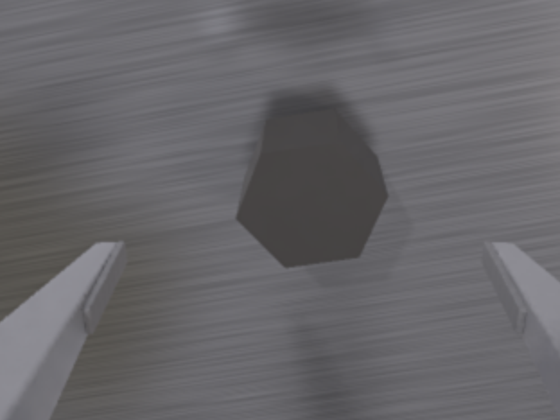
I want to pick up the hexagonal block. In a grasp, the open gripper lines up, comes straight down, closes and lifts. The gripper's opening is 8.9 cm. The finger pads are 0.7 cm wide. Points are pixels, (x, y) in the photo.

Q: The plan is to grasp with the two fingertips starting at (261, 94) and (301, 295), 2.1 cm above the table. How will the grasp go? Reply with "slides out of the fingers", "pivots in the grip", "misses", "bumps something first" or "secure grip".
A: secure grip
